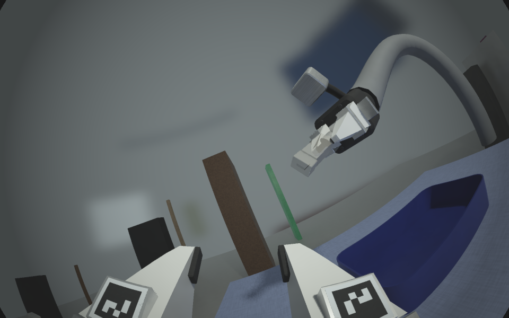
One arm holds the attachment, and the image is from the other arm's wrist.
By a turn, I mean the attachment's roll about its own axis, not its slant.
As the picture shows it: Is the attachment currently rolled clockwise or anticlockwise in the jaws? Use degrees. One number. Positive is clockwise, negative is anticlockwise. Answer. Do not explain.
-29
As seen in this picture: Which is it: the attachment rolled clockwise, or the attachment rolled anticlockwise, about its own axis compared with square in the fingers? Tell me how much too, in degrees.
anticlockwise, 29°
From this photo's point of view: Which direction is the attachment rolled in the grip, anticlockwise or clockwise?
anticlockwise
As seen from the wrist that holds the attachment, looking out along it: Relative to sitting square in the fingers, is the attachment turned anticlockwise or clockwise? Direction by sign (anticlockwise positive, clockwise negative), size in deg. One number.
-29
